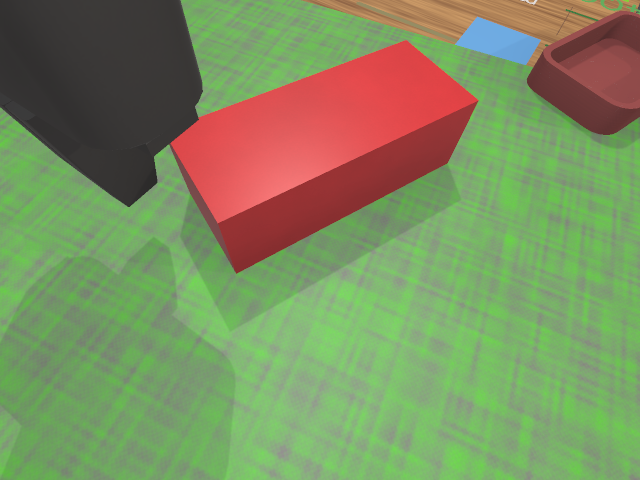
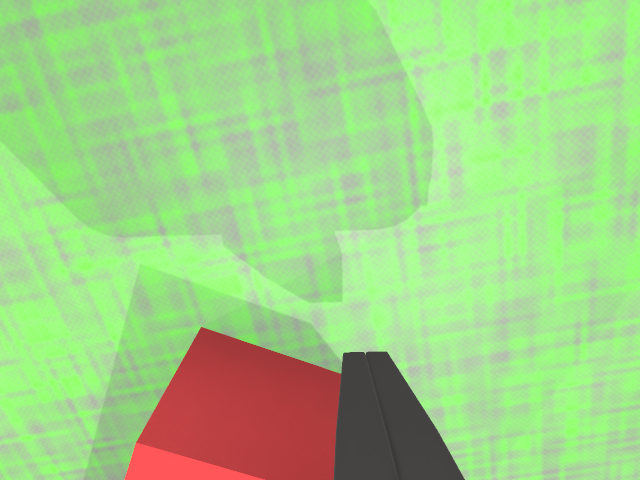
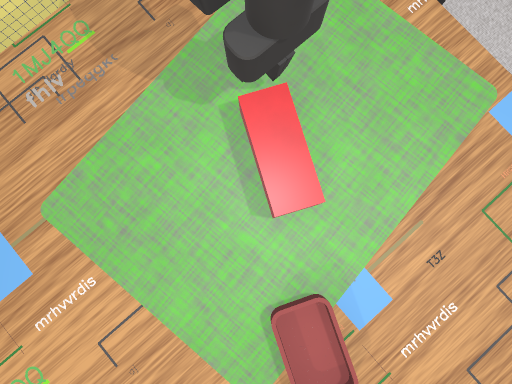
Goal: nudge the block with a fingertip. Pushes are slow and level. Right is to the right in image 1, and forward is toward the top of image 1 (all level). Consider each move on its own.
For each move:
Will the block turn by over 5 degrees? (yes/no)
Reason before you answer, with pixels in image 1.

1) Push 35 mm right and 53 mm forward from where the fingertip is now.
Center of mass: (326, 149)
Path: (135, 190) to (225, 114)
Looking along the push, its line passes 56 mm left of the center of mass.
Pushing on the left turns it clockwise.
Answer: yes

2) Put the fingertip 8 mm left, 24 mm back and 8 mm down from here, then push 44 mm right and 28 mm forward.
Center of mass: (326, 149)
Path: (112, 242) to (216, 195)
Looking along the push, its line passes 3 mm left of the center of mass.
That leaves almost no lever to turn it.
Answer: no
